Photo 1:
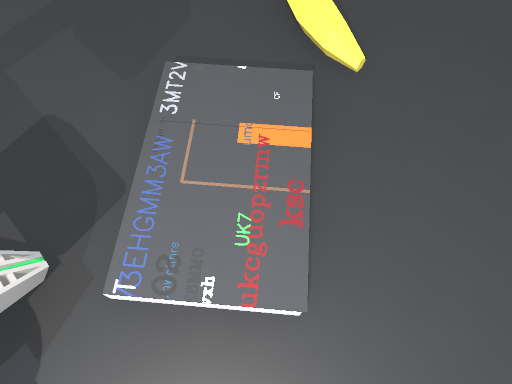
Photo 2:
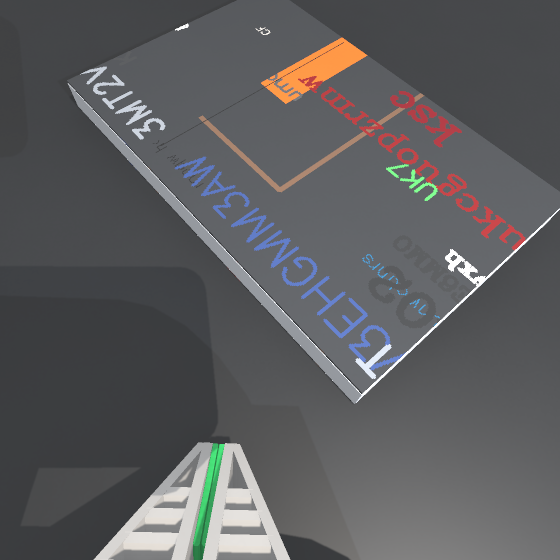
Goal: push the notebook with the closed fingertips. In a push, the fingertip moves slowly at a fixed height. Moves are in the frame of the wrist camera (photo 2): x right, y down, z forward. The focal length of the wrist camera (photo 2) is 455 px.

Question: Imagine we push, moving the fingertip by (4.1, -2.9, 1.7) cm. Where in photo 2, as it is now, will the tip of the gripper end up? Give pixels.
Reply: (392, 319)

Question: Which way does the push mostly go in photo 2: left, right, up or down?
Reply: right

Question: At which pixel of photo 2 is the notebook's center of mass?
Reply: (301, 149)

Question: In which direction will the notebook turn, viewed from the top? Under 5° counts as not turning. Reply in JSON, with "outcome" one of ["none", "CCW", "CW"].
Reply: {"outcome": "CCW"}

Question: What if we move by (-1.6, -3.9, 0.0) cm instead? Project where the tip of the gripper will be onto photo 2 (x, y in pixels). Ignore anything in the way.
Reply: (145, 277)

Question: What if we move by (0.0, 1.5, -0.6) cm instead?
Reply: (215, 551)
